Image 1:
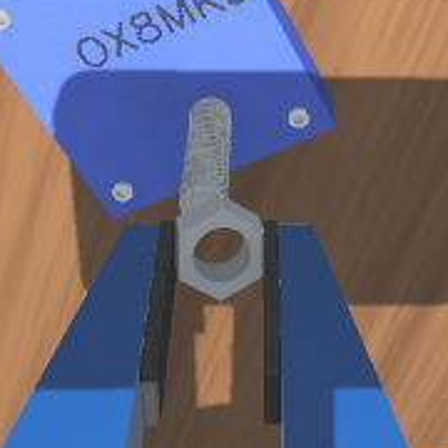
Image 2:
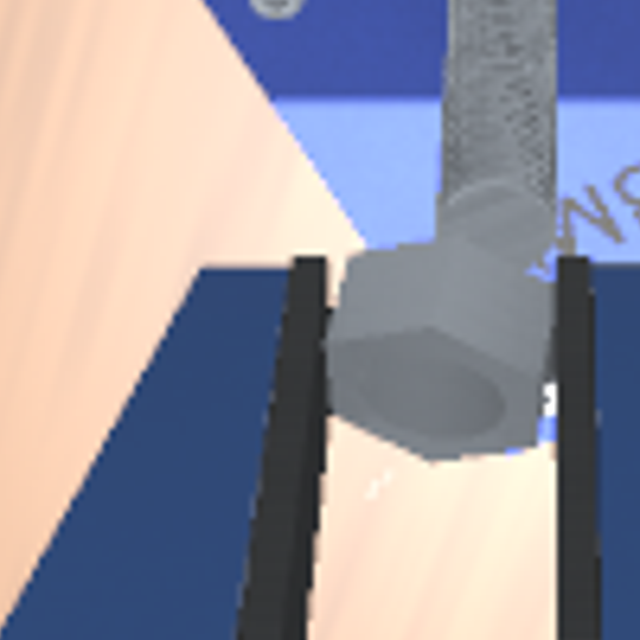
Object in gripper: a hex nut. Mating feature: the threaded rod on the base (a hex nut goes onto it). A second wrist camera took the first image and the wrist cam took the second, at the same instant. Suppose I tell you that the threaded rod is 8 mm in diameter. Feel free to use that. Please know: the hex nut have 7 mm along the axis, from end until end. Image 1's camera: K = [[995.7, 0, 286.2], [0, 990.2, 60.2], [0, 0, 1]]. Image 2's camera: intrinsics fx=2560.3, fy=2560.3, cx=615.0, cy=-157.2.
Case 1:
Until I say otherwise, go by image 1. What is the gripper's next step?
Tilt the hex nut's rear end 8.4 degrees to the left and 17.1 degrees away from the viewer, pivoting on its leading end. Shift the hex nut 2.4 mm to the left. Then guide it straight on.
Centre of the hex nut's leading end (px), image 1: [216, 237]
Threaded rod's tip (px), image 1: [203, 206]
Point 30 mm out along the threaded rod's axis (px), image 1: [192, 340]
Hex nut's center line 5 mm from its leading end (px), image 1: [220, 250]
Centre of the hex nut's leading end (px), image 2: [454, 302]
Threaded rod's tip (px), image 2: [496, 232]
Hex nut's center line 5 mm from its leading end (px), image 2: [437, 371]
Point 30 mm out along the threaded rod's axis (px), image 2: [486, 577]
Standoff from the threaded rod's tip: 7.5 mm
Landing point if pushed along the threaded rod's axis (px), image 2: [458, 226]
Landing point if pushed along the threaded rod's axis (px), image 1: [218, 208]

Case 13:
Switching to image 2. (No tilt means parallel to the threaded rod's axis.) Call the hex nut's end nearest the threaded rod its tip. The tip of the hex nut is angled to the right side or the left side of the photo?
It is angled to the right side.
